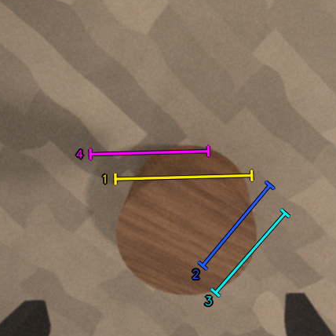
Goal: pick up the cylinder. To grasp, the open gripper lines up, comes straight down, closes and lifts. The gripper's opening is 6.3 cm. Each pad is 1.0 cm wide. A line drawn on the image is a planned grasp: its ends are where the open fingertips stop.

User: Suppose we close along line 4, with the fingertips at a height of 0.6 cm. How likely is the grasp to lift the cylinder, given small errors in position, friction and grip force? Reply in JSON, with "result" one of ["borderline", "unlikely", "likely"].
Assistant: {"result": "unlikely"}
